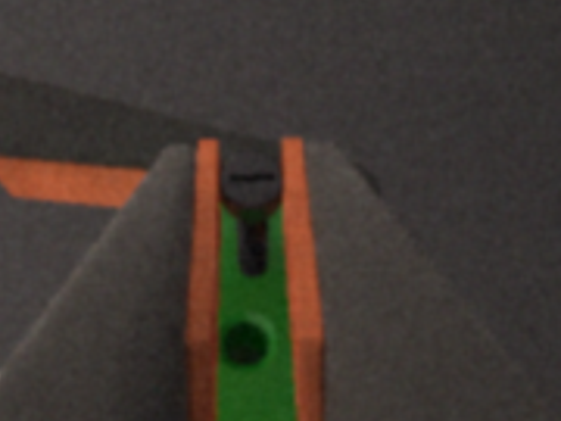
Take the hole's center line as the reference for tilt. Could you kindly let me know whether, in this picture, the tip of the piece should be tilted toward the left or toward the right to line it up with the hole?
The tip should be tilted toward the left.
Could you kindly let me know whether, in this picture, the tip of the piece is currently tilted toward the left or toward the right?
The tip is tilted toward the right.
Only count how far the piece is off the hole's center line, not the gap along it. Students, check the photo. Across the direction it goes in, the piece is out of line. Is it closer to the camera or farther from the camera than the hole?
Farther
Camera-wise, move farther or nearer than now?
Nearer
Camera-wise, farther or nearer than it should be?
Farther
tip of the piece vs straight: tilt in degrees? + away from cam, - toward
-8°
